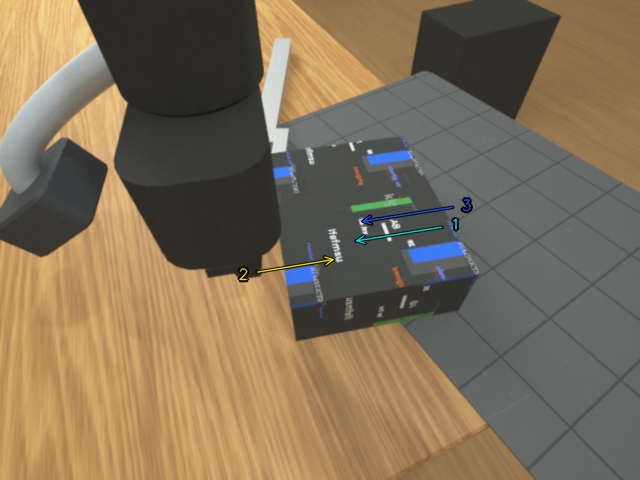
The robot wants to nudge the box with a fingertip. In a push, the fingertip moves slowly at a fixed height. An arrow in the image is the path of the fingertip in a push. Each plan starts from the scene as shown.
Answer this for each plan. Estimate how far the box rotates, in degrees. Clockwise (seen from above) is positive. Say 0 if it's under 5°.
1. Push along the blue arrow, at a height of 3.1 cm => 0
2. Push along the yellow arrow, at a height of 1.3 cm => -7
